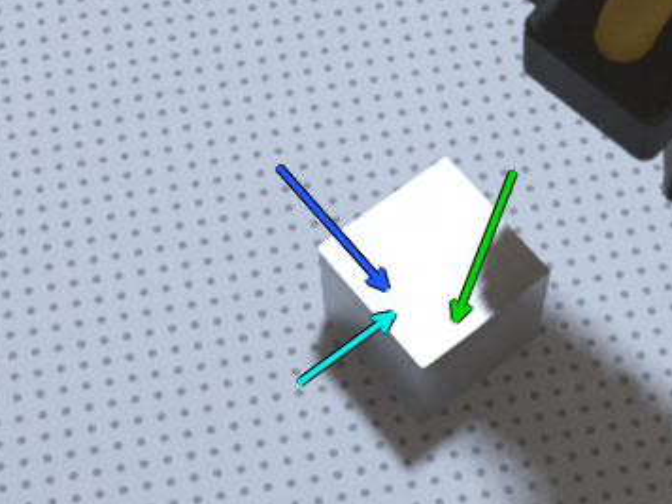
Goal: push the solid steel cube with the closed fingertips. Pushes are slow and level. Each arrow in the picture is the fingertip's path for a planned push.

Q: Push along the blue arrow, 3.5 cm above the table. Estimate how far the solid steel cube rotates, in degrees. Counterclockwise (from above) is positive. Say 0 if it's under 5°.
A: 18
